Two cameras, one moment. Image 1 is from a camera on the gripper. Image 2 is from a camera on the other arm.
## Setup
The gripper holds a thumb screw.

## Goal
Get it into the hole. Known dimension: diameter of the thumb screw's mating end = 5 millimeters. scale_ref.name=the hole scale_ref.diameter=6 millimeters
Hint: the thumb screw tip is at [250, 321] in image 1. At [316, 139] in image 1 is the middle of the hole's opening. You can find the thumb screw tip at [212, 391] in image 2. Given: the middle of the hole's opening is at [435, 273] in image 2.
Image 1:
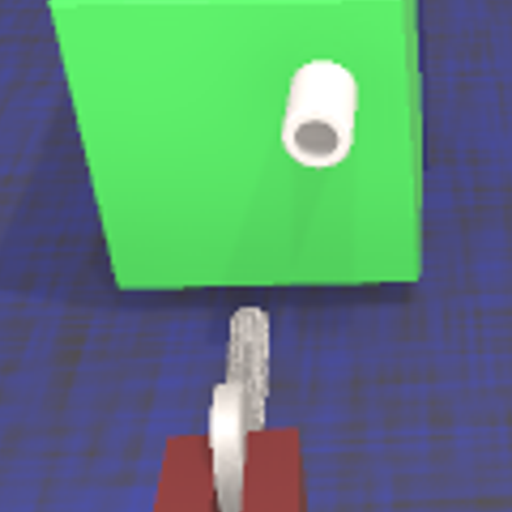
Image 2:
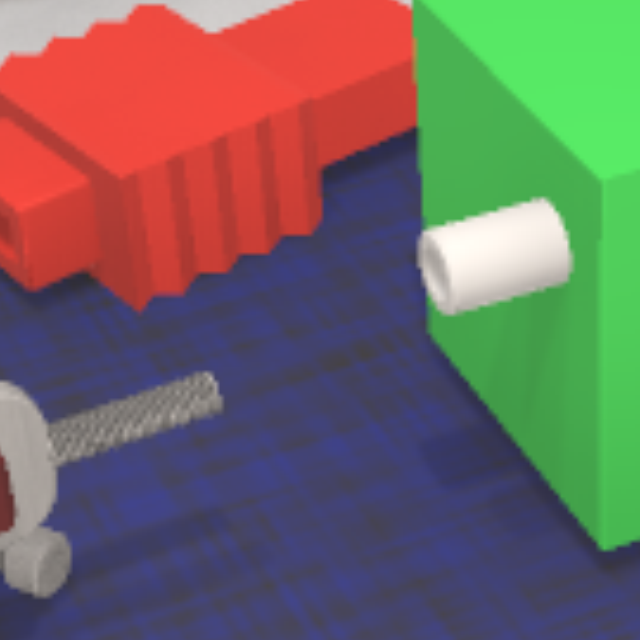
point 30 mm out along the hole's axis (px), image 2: [170, 349]
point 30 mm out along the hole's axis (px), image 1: [296, 268]
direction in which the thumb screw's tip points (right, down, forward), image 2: [0.89, -0.32, 0.31]
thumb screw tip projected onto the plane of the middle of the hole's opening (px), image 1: [270, 217]

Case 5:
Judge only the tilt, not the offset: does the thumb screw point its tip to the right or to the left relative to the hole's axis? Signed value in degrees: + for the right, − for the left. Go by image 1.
-4

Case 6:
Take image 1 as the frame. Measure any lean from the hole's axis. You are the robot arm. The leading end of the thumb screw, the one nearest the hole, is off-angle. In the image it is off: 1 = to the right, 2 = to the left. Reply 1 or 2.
2
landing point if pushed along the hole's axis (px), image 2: [411, 333]
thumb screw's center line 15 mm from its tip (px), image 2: [85, 434]
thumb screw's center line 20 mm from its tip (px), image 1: [242, 428]

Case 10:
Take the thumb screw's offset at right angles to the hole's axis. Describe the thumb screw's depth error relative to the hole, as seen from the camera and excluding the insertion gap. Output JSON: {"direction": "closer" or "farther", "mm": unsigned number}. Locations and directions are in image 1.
{"direction": "farther", "mm": 14}

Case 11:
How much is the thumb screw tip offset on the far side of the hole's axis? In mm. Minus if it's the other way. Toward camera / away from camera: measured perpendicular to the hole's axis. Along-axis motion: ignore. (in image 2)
+14
